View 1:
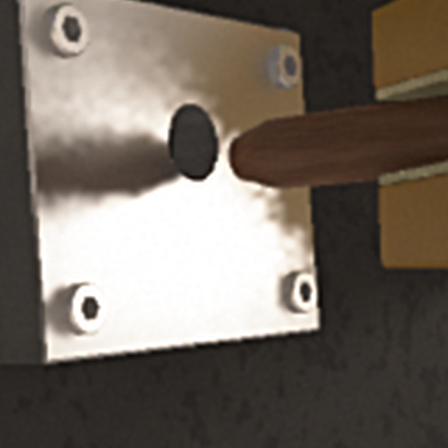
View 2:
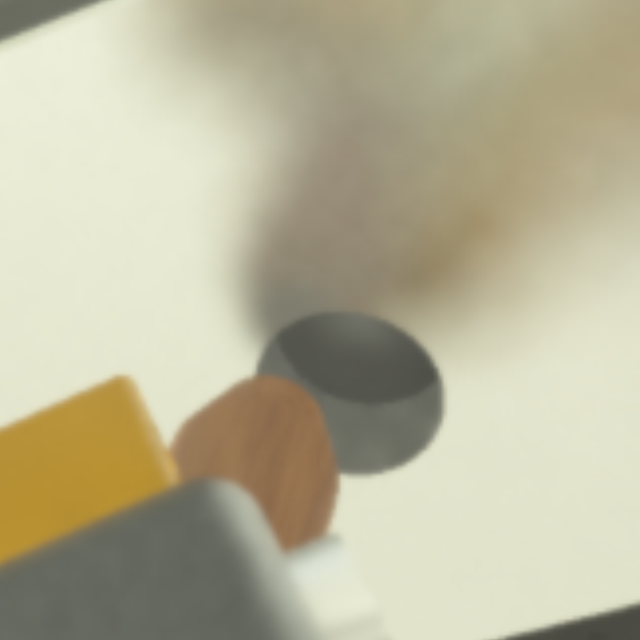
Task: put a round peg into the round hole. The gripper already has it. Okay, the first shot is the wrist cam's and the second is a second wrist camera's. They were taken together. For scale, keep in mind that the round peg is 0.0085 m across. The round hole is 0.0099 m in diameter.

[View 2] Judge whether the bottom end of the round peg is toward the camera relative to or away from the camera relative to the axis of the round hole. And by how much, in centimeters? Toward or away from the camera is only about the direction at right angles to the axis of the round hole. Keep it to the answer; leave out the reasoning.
Toward, 0.03 cm

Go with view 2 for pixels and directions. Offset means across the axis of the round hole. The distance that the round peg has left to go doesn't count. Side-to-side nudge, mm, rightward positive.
3.5 mm
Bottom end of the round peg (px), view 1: (241, 158)
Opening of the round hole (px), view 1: (194, 143)
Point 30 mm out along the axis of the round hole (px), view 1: (406, 110)
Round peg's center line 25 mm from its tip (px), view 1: (423, 136)
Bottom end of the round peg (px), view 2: (270, 422)
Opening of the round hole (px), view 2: (348, 394)
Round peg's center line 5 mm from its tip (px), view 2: (252, 473)
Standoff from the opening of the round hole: 0.51 cm
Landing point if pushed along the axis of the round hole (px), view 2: (284, 372)
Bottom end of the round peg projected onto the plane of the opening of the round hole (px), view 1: (208, 162)
